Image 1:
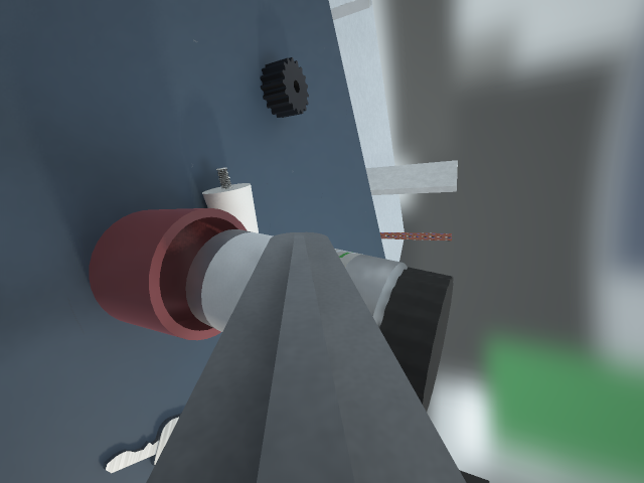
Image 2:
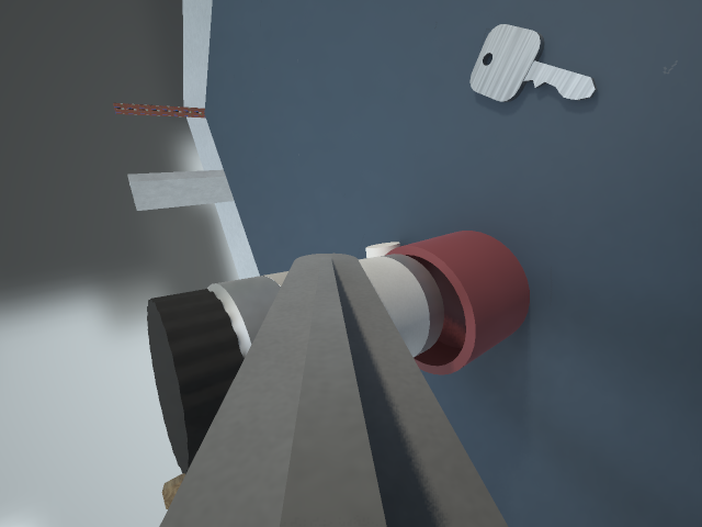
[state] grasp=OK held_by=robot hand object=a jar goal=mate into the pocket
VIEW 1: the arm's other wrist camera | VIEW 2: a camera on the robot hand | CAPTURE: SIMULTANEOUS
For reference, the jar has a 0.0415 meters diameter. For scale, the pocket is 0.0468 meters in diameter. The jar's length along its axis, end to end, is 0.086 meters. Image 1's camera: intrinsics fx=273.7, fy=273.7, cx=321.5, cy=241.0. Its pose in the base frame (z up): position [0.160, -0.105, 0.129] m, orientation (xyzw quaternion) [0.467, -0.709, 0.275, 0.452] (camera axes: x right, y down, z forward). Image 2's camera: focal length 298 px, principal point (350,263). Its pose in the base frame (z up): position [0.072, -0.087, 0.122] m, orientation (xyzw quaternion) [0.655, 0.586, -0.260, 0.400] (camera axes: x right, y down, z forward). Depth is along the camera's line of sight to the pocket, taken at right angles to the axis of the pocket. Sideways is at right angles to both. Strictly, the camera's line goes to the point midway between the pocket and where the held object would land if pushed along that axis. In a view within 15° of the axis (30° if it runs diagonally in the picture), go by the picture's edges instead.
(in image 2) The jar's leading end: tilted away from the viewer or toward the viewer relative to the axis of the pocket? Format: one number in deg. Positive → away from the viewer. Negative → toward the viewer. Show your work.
If it were straight, the jar would be seen about 50° from end-on
It's seen about 42° from end-on
Its tail end leans 50 - 42 = 8° toward the viewer, so its leading end points away from the viewer
Final answer: 8
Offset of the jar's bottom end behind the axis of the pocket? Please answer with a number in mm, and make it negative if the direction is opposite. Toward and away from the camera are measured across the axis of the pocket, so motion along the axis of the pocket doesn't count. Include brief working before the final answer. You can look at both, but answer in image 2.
Image 2: leading end at (402,302), pocket at (415,310)
Image 1: leading end at (228,276), pocket at (213,272)
Let g be the gap along the axis, d the offset away from image 2's camera, and s the offset downward in image 2
s ≈ -4.9 mm
In image 2 it looks 3.6 mm out along the axis: 0.75 g + 0.66 d + 0.02 s = 3.6
In image 1 it looks 0.6 mm across the axis (down is positive): -0.85 d - 0.53 s = 0.6
Solving: g = 2.9 mm, d = 2.3 mm
Final answer: 2.3
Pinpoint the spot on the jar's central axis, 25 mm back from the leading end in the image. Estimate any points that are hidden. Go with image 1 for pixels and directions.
(272,290)
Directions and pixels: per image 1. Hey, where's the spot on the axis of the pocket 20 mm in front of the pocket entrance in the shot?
(251,277)
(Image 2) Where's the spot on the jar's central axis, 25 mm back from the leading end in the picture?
(358,317)
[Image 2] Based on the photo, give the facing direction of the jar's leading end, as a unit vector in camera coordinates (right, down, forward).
[0.75, -0.13, 0.65]
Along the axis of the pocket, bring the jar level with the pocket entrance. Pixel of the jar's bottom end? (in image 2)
(407,300)
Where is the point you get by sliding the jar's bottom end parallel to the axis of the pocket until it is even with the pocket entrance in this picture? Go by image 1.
(223,275)
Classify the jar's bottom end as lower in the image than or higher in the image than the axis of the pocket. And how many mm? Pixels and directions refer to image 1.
0.6 mm lower
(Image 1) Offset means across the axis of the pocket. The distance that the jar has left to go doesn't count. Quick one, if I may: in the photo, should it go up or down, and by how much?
Up, 0.6 mm
